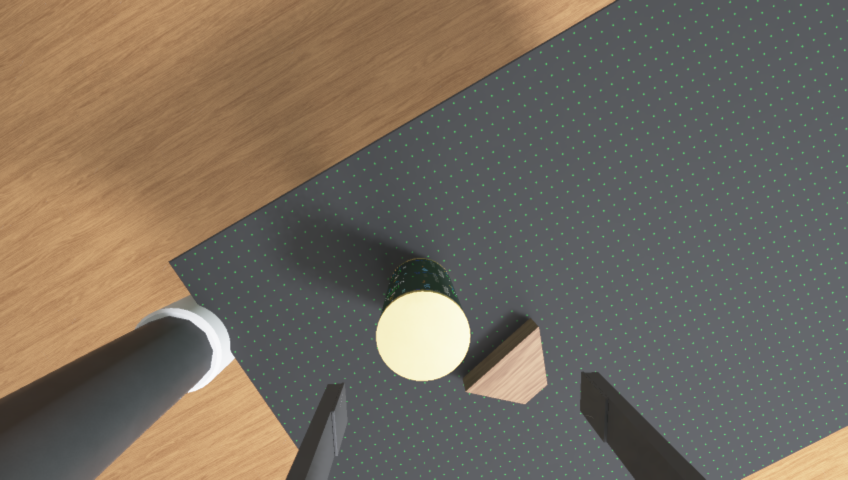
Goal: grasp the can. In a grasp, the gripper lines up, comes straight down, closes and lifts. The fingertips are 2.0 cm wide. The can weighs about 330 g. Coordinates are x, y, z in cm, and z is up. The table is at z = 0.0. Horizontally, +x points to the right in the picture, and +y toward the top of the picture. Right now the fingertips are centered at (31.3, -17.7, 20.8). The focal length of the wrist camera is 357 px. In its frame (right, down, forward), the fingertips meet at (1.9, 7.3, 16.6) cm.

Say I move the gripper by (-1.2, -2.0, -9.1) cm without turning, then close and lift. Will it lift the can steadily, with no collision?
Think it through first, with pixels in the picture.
Open fingertips: (354, 353) and (504, 346)
Their height above the table: 11.7 cm
Way in: clear.
The fingers overlap it by 0.5 cm from their tips.
Width at the pads: 6.5 cm
Once gripped, the pads press on it about 5° from head-on.
Weight: about 330 g
Center of mass: (421, 308), 1.2 cm horizontally from the middle of where it's gripped
The pads can hold that.
Answer: Yes.

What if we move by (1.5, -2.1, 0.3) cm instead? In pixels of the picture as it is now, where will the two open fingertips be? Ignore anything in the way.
(378, 445) and (610, 434)

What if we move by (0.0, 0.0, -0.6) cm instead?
(348, 394) and (574, 384)

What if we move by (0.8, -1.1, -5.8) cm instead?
(376, 364) and (549, 356)

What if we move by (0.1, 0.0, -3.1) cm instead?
(358, 368) and (555, 359)
